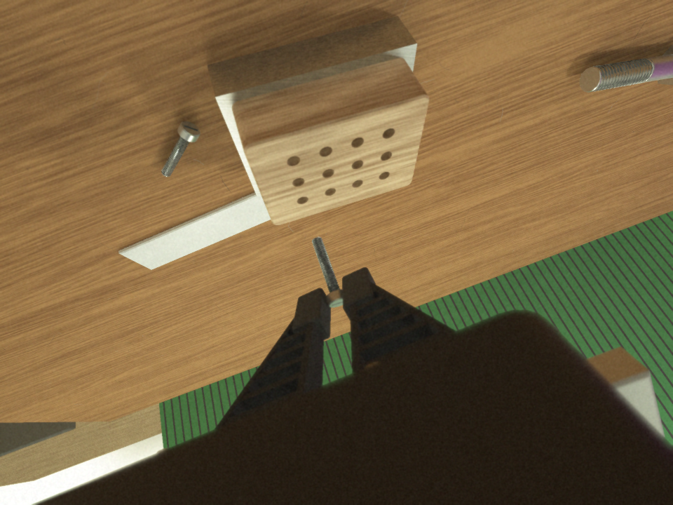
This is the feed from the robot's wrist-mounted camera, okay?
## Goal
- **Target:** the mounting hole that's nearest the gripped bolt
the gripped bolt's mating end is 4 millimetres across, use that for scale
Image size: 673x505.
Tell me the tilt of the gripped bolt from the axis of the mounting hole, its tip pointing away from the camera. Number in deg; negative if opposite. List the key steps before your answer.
If it were straight, the gripped bolt would be seen about 61° from end-on
It's seen about 61° from end-on
Its tail end leans 61 - 61 = 0°
Final answer: 0
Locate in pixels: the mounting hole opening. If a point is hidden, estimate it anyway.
(302, 200)
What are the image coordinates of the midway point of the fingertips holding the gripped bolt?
(336, 291)
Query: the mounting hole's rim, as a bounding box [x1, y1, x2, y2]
[297, 196, 308, 204]
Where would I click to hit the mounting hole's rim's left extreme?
(297, 202)
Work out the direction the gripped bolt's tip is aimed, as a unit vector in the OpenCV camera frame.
[-0.32, -0.84, 0.44]
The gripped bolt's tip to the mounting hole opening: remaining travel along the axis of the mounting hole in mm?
18.5 mm
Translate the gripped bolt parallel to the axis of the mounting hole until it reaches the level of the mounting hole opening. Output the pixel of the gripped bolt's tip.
(303, 200)
